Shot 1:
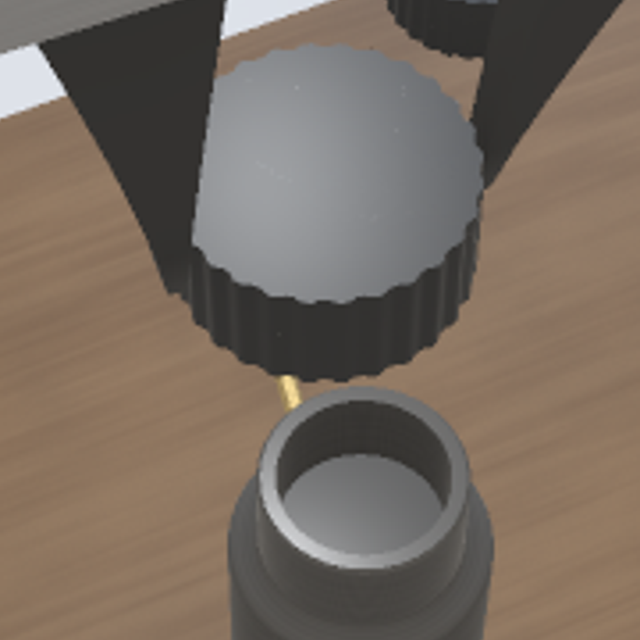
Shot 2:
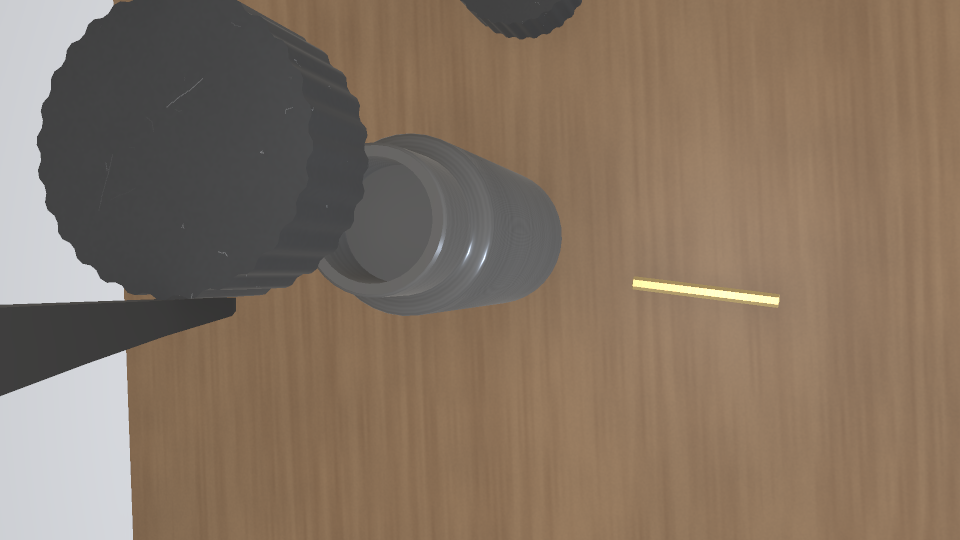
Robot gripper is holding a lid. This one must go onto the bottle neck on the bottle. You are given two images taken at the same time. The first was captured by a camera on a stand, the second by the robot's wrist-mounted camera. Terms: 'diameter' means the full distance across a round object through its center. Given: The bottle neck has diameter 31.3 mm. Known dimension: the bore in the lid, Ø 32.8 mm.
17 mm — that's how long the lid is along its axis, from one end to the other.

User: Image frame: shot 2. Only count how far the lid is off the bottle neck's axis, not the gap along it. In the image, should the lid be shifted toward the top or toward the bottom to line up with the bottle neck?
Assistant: Toward the bottom
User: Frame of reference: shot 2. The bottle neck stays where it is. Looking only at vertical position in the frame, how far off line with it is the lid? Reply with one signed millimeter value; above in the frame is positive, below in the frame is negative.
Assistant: +6 mm
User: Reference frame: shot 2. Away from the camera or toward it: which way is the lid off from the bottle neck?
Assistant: toward
